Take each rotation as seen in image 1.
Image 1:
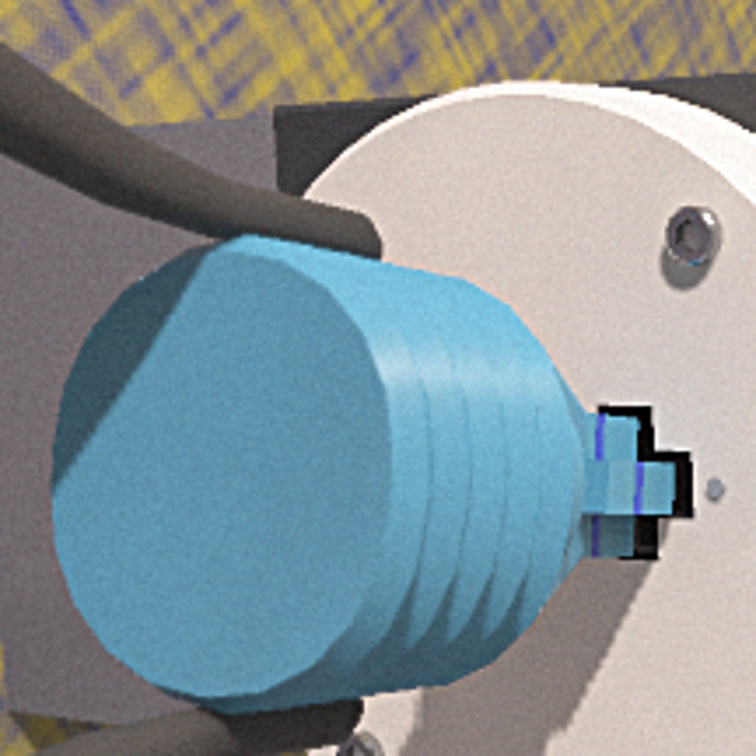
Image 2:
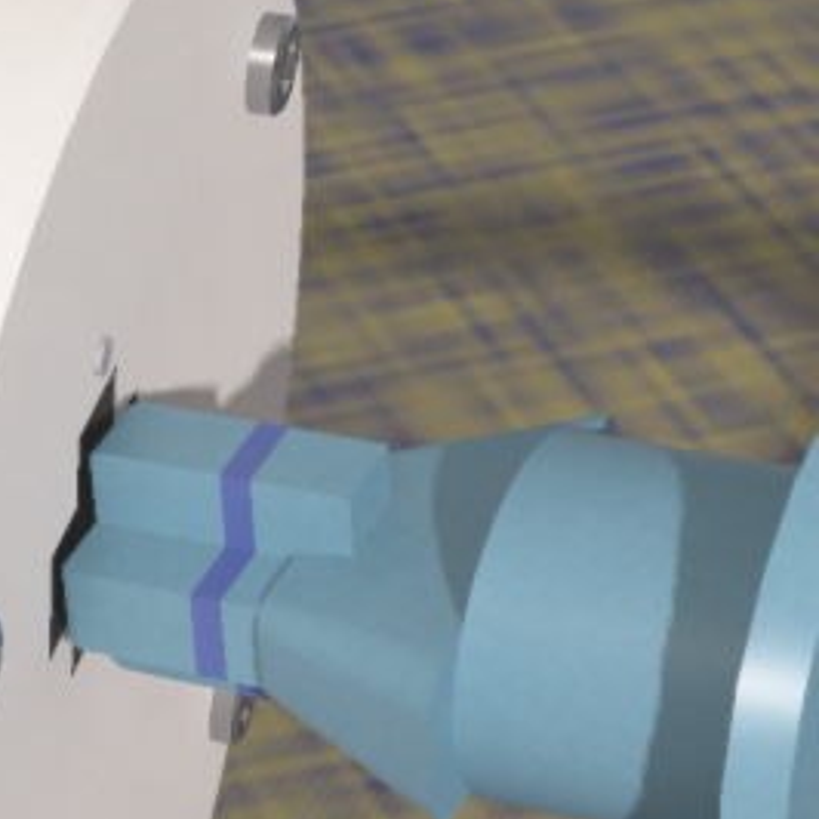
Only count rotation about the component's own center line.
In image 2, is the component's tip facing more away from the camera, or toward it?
Away
